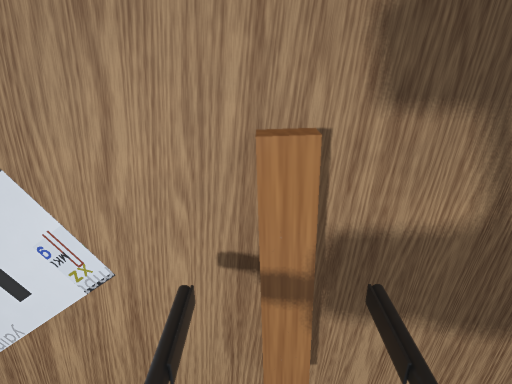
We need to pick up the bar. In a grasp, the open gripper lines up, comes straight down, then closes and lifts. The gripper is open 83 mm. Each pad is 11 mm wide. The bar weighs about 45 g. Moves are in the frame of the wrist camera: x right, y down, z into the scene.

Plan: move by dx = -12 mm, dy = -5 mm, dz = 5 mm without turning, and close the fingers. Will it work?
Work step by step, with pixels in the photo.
Open fingertips: [172, 280] and [338, 279]
Their height above the table: 25 mm
Way in: clear.
Between the pads: nothing. They close 8 mm short of it.
Answer: No.
